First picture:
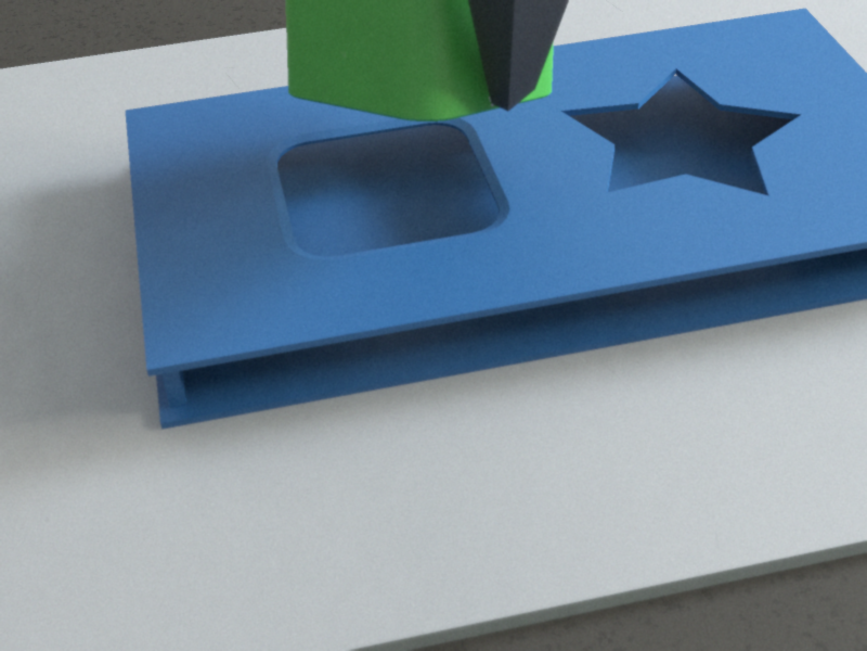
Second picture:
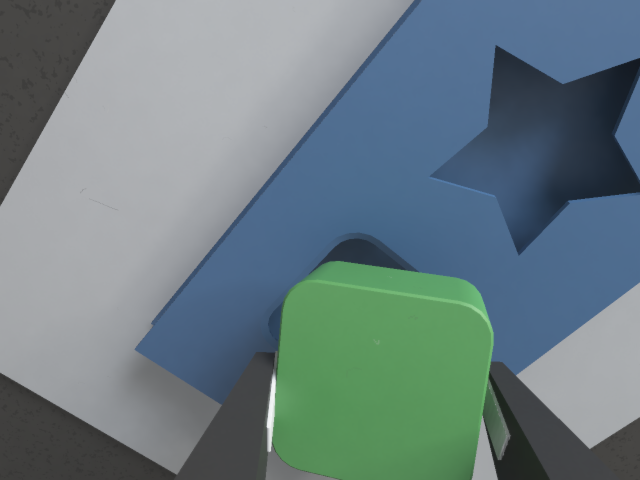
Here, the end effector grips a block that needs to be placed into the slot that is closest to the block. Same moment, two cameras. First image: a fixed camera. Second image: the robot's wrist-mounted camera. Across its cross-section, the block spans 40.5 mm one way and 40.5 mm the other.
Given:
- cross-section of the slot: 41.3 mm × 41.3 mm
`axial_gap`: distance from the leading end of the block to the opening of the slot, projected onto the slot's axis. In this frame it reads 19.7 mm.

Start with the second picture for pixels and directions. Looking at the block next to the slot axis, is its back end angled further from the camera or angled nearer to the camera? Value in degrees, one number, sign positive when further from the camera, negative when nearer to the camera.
-18
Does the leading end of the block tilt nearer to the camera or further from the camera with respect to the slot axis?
Further
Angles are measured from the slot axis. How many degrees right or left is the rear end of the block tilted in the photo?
8° left.
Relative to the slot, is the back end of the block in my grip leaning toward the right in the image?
No
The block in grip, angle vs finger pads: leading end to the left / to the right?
Right
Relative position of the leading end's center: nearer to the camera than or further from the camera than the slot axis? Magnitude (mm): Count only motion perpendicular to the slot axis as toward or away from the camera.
Nearer, 5.6 mm
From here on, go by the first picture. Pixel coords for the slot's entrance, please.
x=384, y=182
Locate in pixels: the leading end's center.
x=420, y=93
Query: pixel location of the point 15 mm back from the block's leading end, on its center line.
x=420, y=15
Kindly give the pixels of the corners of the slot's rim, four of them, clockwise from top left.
x=271, y=143, x=458, y=114, x=508, y=223, x=299, y=259
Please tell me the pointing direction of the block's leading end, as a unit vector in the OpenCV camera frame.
[-0.01, 0.93, 0.36]
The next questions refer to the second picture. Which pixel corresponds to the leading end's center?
x=386, y=352
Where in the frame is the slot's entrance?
x=360, y=324
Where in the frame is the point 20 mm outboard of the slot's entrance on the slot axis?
x=361, y=372
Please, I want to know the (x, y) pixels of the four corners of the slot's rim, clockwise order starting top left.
x=352, y=228, x=468, y=319, x=366, y=404, x=257, y=329
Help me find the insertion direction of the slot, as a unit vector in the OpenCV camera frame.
[0.06, -0.43, 0.90]
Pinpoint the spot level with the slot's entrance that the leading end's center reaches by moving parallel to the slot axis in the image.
x=382, y=306
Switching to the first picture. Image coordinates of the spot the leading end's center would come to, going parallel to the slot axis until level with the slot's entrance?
x=424, y=176
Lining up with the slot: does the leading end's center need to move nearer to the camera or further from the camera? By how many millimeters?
Nearer, 0.9 mm
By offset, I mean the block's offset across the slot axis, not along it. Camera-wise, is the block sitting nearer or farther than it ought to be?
farther
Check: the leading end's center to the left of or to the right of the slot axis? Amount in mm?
Right, 8.3 mm
